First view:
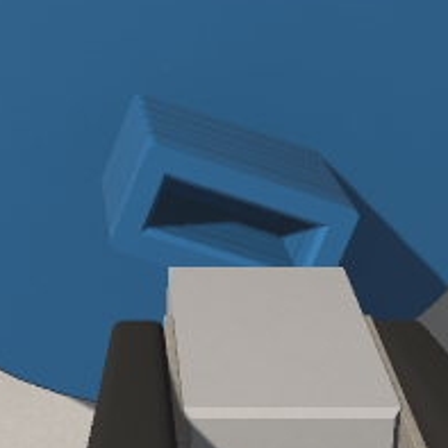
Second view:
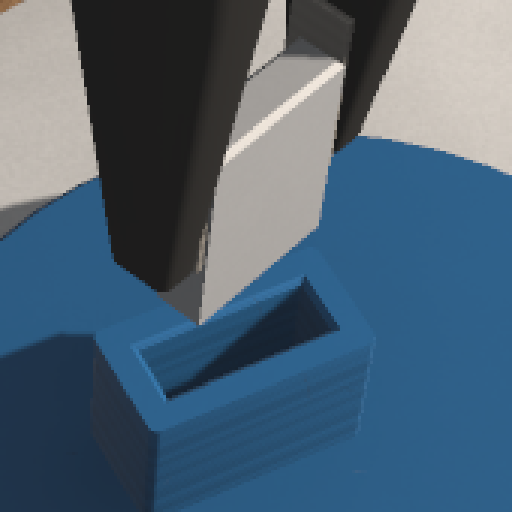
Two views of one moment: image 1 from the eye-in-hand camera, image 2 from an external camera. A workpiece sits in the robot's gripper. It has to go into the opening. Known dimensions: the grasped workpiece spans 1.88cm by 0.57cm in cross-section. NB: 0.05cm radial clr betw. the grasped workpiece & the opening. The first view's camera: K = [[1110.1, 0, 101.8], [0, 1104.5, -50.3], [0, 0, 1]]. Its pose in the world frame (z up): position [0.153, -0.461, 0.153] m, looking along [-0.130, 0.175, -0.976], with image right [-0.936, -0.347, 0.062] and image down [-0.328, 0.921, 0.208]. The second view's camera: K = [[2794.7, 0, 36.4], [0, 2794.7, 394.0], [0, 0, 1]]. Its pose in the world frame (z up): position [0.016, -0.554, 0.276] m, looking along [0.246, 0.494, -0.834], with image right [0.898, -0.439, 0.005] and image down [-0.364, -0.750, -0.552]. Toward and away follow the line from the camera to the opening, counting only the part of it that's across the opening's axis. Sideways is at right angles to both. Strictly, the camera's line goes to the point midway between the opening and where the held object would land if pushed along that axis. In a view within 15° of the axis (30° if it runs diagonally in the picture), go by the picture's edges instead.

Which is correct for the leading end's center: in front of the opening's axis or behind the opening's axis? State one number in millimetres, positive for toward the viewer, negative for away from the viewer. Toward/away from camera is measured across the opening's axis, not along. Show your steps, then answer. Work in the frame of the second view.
The second view: leading end at (237, 264), opening at (235, 337)
The first view: leading end at (253, 287), opening at (235, 229)
Let g be the gap along the axis, d the offset away from the second view's camera, and s the offset to the right in the second view
s ≈ -0.6 mm
In the second view it looks 7.4 mm out along the axis: 0.57 g + 0.82 d = 7.4
In the first view it looks -0.4 mm across the axis (right is positive): -0.97 d - 0.26 s = -0.4
Solving: g = 12.2 mm, d = 0.6 mm
Answer: -0.6
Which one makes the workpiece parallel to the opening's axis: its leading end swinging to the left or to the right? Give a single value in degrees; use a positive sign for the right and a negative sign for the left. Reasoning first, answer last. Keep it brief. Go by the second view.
Leading end at (237, 264)
20 mm back along its center line: (255, 132)
If it were straight, that would be at (251, 142)
The difference has a component of 3.4 px to the right
At about 10.36 px/mm, that's 3.4 / 10.36 = 0.3 mm
Its back end leans asin(0.3 / 20) = 1° that way, so its leading end points to the left
Answer: +1
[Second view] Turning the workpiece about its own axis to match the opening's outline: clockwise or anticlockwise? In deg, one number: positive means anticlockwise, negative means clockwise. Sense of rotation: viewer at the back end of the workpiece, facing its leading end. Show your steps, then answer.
Across its leading end, its midline runs from (222, 253) to (253, 276)
Matched to the opening, that would run from (227, 249) to (248, 279)
So it's rolled about 20° anticlockwise
Answer: -20
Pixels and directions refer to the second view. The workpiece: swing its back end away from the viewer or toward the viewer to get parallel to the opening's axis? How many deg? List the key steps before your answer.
Leading end at (237, 264)
20 mm back along its center line: (255, 132)
If it were straight, that would be at (251, 142)
The difference has a component of 10.5 px away from the viewer
At about 8.07 px/mm, that's 10.5 / 8.07 = 1.3 mm
Its back end leans asin(1.3 / 20) = 4° that way, so its leading end points toward the viewer
Answer: 4 degrees toward
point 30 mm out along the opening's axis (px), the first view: (293, 376)
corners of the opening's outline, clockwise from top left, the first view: (168, 180), (321, 229), (300, 278), (147, 230)
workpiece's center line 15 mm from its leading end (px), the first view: (274, 370)
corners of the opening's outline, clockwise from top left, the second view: (138, 347), (301, 281), (332, 327), (167, 395)
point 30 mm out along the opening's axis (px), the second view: (255, 161)
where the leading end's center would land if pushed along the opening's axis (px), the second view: (230, 332)
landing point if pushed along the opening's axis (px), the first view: (234, 236)
